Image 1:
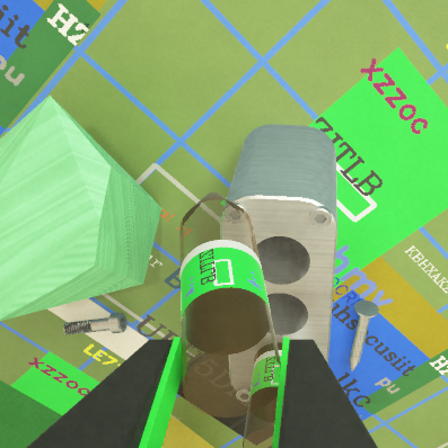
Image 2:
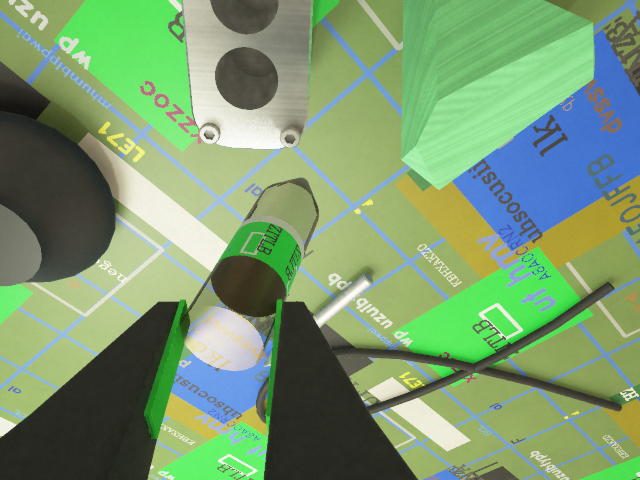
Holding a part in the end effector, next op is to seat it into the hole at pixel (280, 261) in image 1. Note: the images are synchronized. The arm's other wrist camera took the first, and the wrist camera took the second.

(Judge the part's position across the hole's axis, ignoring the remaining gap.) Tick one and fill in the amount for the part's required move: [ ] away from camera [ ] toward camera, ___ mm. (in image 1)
Away from camera, 23.8 mm
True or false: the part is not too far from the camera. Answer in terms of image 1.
True
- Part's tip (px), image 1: (213, 199)
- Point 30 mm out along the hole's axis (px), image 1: (273, 322)
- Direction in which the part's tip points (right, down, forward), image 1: [-0.21, -0.59, 0.78]
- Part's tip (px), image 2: (301, 183)
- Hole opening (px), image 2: (246, 79)
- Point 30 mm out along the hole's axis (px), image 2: (232, 119)
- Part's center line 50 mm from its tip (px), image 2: (250, 283)
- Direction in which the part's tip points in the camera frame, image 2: [0.21, -0.55, 0.80]
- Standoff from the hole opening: 11.9 mm
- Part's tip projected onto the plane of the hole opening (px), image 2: (302, 166)
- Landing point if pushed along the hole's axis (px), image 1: (219, 179)
